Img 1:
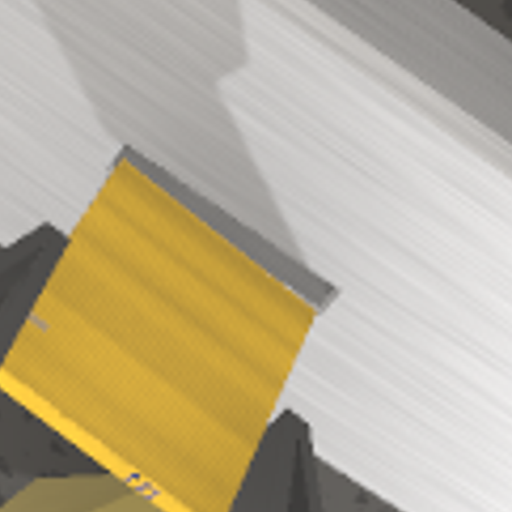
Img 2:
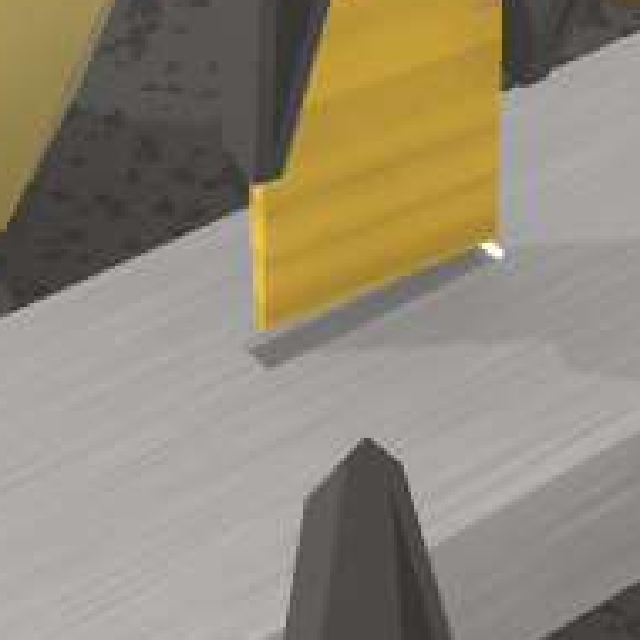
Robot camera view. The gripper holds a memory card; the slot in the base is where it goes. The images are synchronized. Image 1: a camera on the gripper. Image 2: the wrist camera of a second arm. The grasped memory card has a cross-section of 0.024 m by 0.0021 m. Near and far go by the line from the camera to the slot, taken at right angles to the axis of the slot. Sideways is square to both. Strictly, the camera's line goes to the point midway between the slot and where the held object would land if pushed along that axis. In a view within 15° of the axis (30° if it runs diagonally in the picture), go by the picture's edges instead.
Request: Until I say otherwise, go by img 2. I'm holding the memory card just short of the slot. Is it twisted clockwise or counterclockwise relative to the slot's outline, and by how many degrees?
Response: Clockwise, 4 degrees.

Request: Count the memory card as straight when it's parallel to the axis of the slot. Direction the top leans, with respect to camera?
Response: Away from the camera.

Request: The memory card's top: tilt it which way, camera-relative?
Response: Toward the camera.
